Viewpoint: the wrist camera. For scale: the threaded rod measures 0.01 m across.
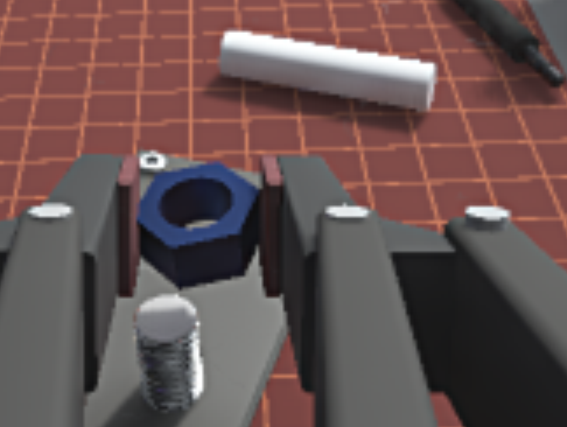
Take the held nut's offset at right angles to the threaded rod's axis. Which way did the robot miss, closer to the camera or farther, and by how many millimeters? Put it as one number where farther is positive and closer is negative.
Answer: +2.7 mm
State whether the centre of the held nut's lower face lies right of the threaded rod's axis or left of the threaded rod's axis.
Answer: right
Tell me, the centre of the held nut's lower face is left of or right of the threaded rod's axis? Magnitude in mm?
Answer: right, 6.3 mm
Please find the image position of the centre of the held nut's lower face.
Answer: x=203, y=245
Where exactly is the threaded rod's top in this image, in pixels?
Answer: x=165, y=317
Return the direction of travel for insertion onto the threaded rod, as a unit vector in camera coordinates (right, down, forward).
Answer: [0.04, 0.81, 0.58]
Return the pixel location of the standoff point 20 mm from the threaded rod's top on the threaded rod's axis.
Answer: x=156, y=217
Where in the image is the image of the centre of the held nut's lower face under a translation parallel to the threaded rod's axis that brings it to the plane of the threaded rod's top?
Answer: x=206, y=300
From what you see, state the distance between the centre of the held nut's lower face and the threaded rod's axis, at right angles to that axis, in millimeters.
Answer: 6.9 mm
